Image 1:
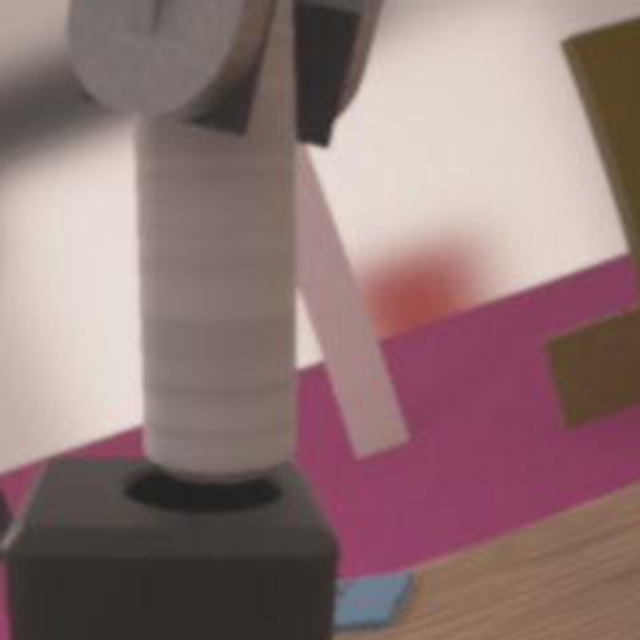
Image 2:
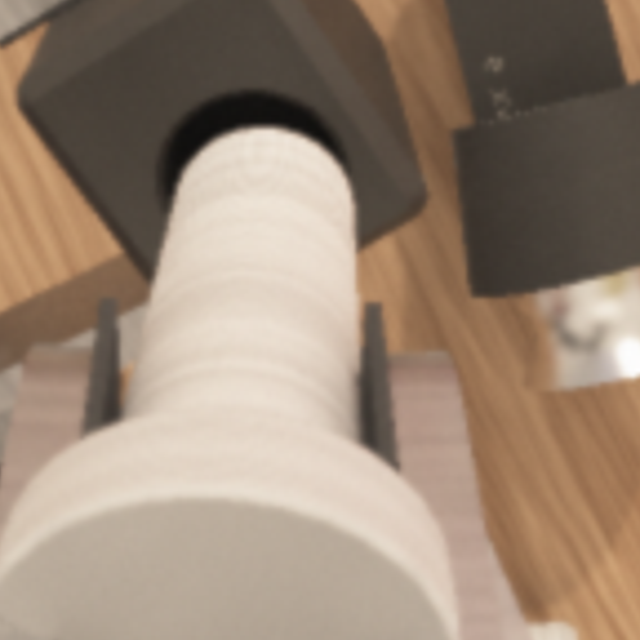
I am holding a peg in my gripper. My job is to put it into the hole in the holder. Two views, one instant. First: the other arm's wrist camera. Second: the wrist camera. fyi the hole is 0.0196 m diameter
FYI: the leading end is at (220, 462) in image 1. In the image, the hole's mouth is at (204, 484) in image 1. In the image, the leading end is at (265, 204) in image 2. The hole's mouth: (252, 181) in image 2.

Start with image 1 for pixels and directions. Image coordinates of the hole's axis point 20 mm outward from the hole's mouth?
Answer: (205, 324)

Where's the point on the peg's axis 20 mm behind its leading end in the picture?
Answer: (217, 302)

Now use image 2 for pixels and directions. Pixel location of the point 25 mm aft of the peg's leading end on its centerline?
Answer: (254, 310)

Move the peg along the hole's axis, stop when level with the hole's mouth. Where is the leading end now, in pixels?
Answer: (264, 194)

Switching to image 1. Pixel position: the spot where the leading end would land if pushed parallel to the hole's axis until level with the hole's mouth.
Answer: (219, 483)

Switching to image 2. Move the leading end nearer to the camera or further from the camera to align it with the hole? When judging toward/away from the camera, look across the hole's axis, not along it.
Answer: nearer

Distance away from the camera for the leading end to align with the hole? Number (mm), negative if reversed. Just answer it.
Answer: -1.5

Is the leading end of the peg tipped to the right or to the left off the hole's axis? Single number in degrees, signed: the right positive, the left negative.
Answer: 3

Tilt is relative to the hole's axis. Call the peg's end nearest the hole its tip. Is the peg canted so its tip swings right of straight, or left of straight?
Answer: Right

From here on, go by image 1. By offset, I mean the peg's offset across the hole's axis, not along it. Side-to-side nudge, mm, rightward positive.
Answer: -2.0 mm
